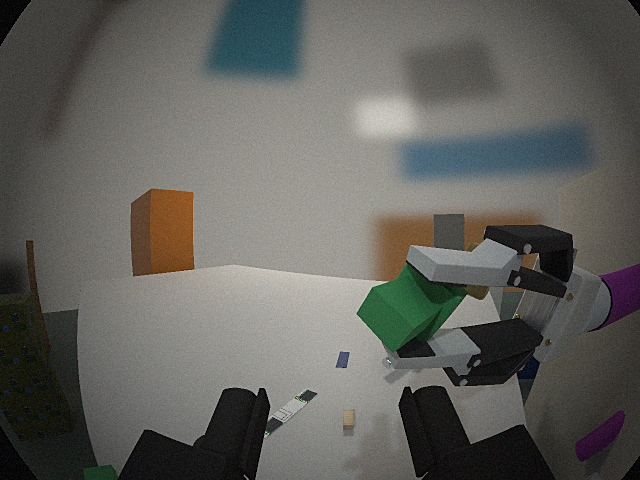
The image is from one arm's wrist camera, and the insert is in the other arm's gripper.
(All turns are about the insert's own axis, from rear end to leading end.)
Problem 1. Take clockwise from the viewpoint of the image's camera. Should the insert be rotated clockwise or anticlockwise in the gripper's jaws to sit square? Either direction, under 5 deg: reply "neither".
Anticlockwise
